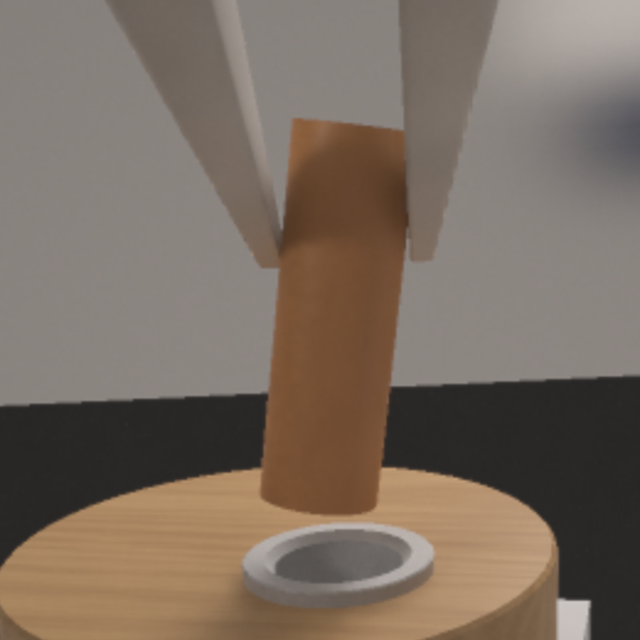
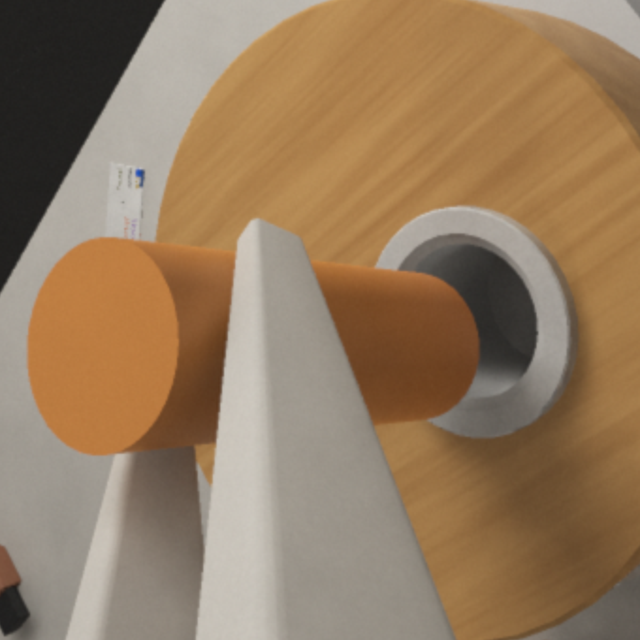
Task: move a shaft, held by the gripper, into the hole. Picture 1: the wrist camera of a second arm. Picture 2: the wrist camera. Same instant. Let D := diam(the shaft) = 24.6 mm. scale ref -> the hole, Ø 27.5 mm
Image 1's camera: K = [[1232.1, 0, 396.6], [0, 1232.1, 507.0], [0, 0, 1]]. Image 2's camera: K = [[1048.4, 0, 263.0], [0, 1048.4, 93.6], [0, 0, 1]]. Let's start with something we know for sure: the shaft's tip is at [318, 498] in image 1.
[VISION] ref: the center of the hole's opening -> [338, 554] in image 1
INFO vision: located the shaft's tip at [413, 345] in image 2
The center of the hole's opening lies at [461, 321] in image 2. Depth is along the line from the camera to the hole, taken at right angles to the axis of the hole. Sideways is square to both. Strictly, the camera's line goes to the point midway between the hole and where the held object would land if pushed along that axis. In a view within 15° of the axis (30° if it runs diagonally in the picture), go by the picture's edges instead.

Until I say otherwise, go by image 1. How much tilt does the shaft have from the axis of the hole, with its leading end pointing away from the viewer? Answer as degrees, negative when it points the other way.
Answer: -3

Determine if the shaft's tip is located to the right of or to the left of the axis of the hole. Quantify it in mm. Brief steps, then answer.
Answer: Leading end at [318, 498], hole at [338, 554]
Gap along the axis ≈ 12.7 mm
Pushed straight in, it lands at [322, 555]
Its miss has a component of 15.5 px to the left
Scale that way ≈ 4.72 px/mm
Offset = 15.5 / 4.72 = 3.3 mm
Final answer: Left, 3.3 mm

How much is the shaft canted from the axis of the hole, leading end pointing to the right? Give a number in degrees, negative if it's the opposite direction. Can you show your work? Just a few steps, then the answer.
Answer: Leading end at [318, 498]
50 mm back along its center line: [342, 256]
If it were straight, that would be at [301, 257]
The difference has a component of 41.2 px to the right
At about 5.08 px/mm, that's 41.2 / 5.08 = 8.1 mm
Its back end leans asin(8.1 / 50) = 9° that way, so its leading end points to the left
Final answer: -9
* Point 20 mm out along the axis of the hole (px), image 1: [332, 464]
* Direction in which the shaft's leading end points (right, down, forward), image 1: [-0.11, 0.96, 0.26]
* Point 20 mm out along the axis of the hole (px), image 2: [400, 339]
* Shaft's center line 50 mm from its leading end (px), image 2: [231, 344]
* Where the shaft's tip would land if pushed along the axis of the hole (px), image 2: [450, 333]
